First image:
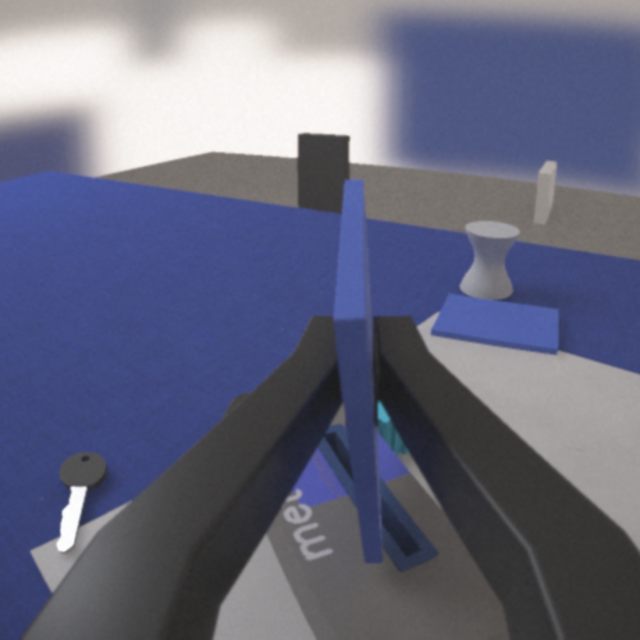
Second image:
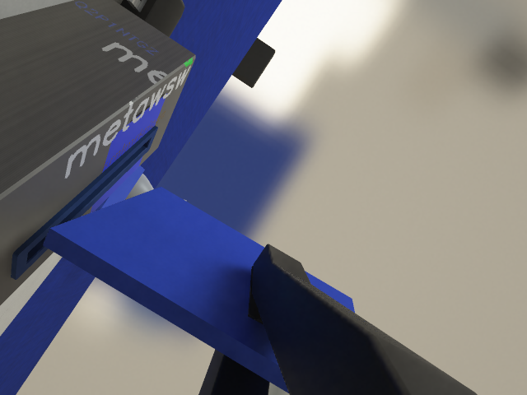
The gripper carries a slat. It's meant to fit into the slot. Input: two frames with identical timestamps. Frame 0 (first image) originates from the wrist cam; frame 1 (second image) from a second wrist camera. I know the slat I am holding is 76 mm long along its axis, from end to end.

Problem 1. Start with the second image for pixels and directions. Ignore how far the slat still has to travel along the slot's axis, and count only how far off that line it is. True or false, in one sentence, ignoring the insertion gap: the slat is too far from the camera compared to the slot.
False, it is not too far from the camera.
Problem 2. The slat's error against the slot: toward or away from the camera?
Toward
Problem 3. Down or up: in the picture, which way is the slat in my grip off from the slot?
down
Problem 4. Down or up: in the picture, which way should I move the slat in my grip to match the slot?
up
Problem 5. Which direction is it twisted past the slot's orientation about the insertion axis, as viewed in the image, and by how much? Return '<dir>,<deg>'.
clockwise,26
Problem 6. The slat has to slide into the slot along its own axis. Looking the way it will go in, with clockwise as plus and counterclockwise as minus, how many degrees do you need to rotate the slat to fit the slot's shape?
-26°
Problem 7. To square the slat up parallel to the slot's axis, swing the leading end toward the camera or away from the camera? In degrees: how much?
toward, 9°
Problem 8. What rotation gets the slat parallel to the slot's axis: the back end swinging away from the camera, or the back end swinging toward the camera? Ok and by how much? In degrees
away, 9°
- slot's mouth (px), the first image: [366, 487]
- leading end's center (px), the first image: [371, 478]
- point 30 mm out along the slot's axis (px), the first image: [368, 410]
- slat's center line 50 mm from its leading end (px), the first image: [361, 343]
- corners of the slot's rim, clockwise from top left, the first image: [323, 435], [336, 431], [421, 549], [405, 556]
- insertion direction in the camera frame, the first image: [-0.01, 0.96, 0.29]
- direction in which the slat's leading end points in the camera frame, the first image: [0.06, 0.90, 0.42]
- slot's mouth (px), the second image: [100, 188]
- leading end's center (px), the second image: [116, 208]
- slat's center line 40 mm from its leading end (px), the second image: [240, 281]
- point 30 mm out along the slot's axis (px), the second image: [193, 243]
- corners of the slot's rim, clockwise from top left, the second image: [28, 252], [150, 138], [147, 147], [27, 262]
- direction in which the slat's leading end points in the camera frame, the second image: [-0.86, -0.50, 0.04]
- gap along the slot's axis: 6.8 mm
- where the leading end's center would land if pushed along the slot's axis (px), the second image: [94, 195]
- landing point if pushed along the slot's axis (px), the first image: [371, 493]
